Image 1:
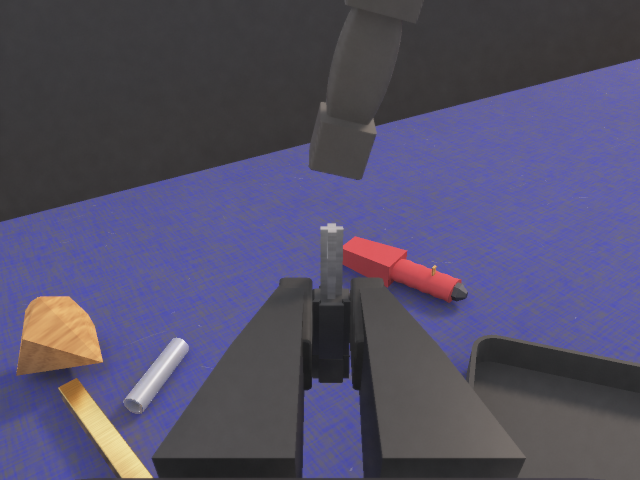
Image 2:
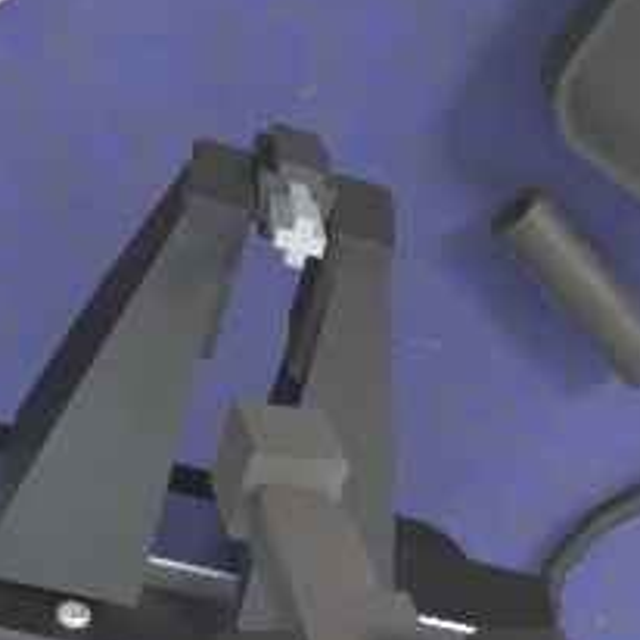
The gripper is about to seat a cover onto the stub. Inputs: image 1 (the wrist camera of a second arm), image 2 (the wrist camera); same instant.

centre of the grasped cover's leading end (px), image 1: [334, 163]
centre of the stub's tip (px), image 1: [331, 227]
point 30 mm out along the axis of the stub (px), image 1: [333, 121]
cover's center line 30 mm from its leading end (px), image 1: [373, 28]
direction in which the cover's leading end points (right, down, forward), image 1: [-0.24, 0.80, 0.55]
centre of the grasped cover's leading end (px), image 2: [267, 446]
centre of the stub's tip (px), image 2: [300, 243]
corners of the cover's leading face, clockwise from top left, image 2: [231, 399], [327, 409], [301, 491], [208, 483]
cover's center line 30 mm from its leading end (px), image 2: [327, 602]
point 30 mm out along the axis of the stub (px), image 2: [312, 309]
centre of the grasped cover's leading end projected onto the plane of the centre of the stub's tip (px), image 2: [262, 380]
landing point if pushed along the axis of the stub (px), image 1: [333, 258]
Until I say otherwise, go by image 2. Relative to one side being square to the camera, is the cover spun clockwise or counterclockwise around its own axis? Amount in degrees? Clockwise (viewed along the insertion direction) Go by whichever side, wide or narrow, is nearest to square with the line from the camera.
clockwise, 32 degrees
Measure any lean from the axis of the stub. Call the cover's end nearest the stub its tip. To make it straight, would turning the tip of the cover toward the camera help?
No
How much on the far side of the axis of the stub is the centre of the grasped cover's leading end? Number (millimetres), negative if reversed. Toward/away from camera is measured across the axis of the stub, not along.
18.1
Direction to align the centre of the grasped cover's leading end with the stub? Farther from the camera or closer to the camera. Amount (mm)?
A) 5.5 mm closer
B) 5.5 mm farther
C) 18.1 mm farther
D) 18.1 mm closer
D
